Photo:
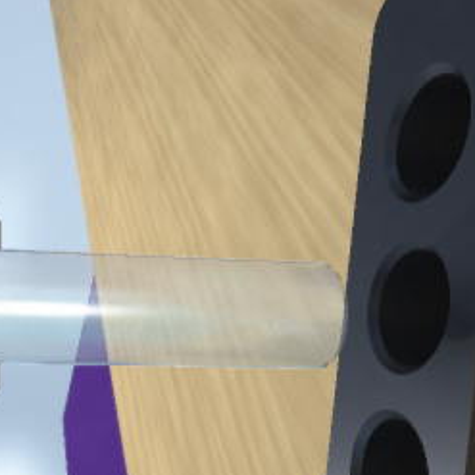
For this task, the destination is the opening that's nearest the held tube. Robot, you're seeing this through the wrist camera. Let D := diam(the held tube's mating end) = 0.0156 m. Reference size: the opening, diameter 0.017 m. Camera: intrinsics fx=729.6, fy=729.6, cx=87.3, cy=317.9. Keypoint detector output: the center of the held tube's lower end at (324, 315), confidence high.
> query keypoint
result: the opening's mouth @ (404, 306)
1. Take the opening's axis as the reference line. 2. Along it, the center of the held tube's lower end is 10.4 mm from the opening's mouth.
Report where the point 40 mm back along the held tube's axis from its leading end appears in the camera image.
(50, 307)
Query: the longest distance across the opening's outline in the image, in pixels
119 px
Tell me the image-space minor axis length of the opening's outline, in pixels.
71 px
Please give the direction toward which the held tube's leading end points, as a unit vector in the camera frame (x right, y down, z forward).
[0.99, 0.03, 0.14]
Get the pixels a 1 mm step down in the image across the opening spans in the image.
7.0
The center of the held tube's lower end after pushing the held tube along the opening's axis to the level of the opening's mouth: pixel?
(389, 321)
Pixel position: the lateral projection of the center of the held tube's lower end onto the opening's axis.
(337, 300)
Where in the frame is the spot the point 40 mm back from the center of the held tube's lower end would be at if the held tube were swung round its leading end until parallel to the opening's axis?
(52, 290)
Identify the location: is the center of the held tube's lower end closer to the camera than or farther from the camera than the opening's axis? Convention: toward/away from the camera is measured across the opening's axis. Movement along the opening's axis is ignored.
Farther
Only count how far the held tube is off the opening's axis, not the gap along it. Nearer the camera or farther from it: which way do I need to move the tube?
Nearer the camera.
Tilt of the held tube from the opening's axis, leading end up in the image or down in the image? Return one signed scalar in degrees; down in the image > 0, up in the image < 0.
-4
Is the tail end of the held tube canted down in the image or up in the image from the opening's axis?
Down
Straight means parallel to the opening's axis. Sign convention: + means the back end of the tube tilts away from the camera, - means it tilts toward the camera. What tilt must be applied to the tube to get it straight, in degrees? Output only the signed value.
-2
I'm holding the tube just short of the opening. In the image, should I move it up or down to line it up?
up
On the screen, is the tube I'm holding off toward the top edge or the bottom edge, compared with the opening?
bottom
